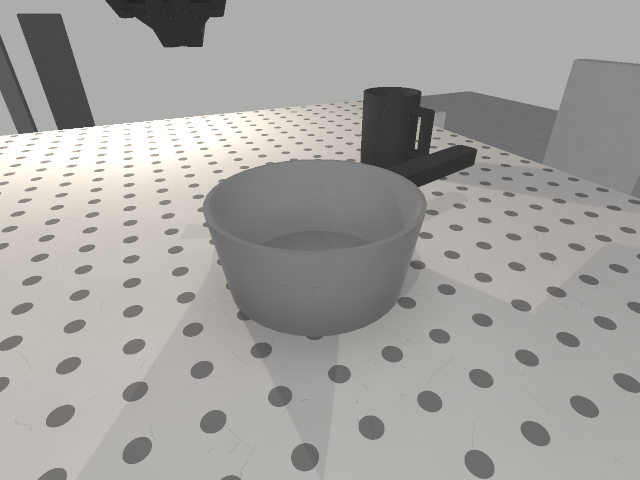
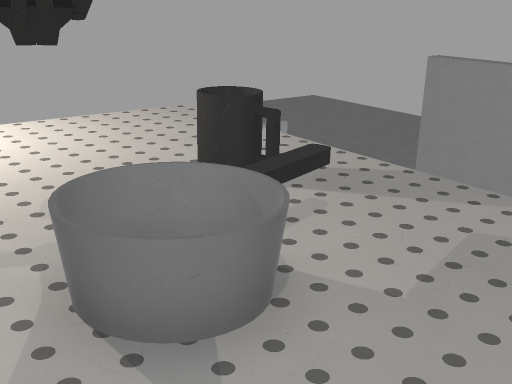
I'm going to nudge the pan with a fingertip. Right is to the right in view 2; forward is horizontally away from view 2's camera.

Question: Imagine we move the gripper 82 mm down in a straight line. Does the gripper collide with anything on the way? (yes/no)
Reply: no
